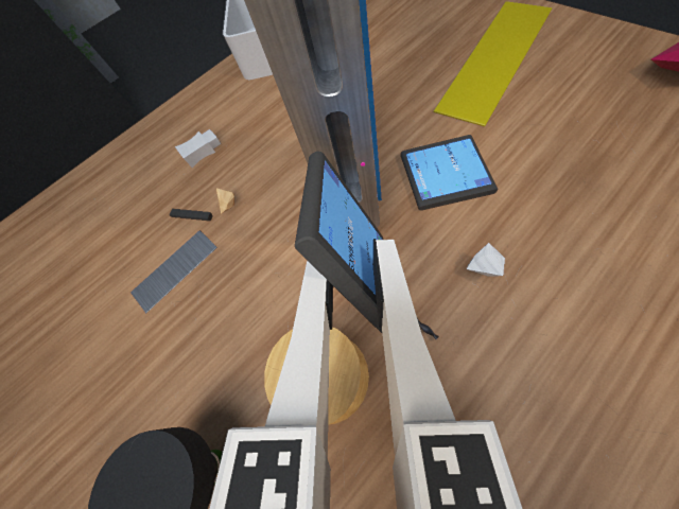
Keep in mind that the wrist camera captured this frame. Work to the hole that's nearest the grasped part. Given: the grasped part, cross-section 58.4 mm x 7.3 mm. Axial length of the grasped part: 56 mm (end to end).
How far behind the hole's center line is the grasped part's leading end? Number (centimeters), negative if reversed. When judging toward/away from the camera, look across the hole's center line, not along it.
0.7
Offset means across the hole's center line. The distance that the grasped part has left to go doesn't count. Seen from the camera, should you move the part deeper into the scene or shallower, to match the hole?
Shallower
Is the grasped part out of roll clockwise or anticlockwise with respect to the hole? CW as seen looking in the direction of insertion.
Anticlockwise
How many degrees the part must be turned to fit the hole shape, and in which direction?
23° clockwise
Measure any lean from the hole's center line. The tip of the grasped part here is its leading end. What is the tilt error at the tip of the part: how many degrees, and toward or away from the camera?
21° away from the camera
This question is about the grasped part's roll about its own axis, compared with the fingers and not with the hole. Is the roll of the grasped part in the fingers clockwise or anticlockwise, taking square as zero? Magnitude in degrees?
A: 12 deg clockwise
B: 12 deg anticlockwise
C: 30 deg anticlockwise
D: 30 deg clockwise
C
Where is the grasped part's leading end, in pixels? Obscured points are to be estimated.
[349, 202]
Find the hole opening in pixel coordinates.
[346, 166]
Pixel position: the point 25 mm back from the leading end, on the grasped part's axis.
[351, 236]
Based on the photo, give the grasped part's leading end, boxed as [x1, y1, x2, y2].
[310, 152, 381, 241]
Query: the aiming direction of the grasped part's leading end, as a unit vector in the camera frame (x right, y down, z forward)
[-0.02, -0.69, 0.72]
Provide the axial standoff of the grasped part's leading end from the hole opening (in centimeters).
1.5
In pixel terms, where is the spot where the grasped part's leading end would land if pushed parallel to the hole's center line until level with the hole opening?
[348, 176]
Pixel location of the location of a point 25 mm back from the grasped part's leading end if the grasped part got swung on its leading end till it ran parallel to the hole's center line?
[351, 249]
